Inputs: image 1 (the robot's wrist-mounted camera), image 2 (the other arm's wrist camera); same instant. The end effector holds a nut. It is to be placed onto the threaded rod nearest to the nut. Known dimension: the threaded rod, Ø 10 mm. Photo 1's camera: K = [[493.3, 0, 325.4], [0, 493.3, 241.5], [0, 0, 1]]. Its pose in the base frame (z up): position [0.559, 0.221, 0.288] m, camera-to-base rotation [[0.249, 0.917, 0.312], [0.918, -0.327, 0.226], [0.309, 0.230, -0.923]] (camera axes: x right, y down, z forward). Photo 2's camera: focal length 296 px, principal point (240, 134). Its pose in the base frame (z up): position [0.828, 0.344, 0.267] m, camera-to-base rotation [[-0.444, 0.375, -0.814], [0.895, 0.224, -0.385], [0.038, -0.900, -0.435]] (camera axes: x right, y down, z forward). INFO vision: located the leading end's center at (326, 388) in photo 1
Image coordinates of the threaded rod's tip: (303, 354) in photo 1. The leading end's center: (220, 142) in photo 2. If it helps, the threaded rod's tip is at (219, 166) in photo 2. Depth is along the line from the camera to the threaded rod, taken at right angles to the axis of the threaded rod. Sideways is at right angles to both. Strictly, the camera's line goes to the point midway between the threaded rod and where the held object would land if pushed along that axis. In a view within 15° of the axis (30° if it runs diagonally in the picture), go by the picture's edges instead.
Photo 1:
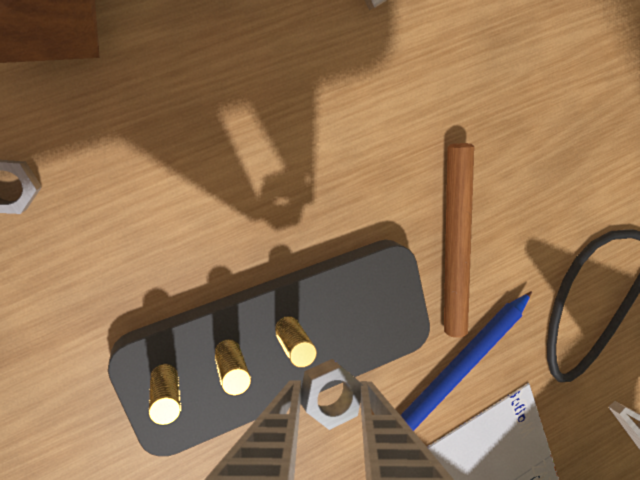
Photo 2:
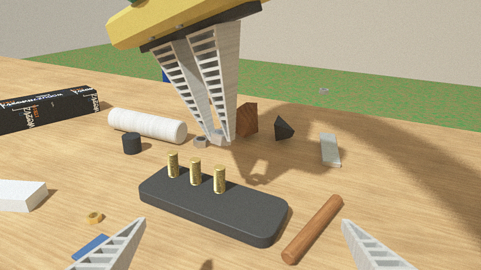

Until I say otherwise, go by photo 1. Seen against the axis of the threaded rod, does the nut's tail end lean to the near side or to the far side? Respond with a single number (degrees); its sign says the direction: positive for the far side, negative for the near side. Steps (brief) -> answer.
If it were straight, the nut would be seen about 35° from end-on
It's seen about 27° from end-on
Its tail end leans 35 - 27 = 8° to the near side, so its leading end points to the far side
Answer: -8

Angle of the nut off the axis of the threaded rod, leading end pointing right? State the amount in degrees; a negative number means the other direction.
-5

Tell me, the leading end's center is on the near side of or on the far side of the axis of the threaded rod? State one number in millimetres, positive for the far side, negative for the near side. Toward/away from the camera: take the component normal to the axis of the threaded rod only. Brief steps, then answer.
Photo 1: leading end at (326, 388), threaded rod at (303, 354)
Photo 2: leading end at (220, 142), threaded rod at (219, 166)
Let g be the gap along the axis, d the offset away from photo 1's camera, and s the offset to the right in photo 1
s ≈ 0.6 mm
In photo 1 it looks 12.1 mm out along the axis: 0.51 g + 0.86 d = 12.1
In photo 2 it looks 19.5 mm out along the axis: 0.85 g - 0.51 d - 0.16 s = 19.5
Solving: g = 23.2 mm, d = 0.3 mm
Answer: 0.3
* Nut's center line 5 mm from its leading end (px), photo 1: (331, 394)
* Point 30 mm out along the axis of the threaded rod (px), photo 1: (330, 400)
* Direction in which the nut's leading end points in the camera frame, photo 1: [-0.31, -0.07, 0.95]
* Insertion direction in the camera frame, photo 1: [-0.31, -0.23, 0.92]
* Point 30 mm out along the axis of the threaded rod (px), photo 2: (219, 134)
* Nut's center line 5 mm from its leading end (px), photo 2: (221, 136)
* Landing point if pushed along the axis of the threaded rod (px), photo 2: (220, 167)
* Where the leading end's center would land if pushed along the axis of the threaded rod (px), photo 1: (305, 354)
